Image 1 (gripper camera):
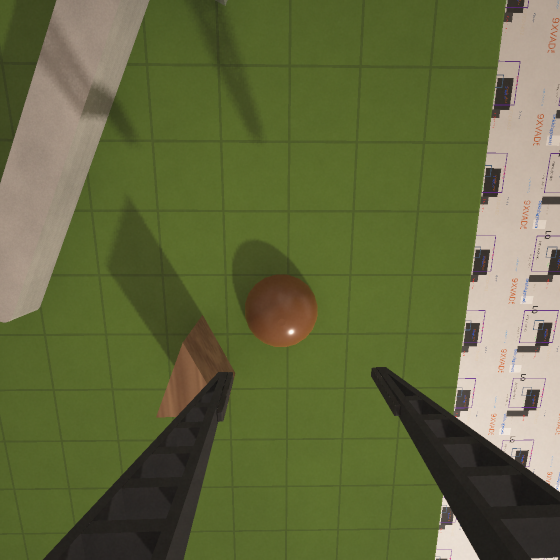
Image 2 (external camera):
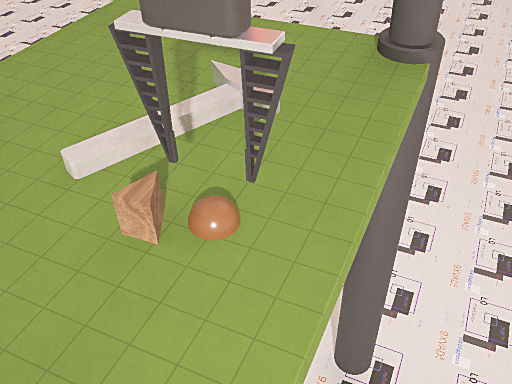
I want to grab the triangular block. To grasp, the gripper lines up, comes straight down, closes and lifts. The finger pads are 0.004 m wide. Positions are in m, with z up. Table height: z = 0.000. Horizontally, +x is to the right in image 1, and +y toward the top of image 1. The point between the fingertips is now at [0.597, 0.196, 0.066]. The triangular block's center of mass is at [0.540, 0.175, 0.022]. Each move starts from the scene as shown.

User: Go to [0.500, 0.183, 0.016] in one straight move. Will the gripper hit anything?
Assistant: Yes.

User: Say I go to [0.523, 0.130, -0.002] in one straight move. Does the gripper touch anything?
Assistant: Yes

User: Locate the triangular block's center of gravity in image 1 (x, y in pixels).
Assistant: [198, 371]
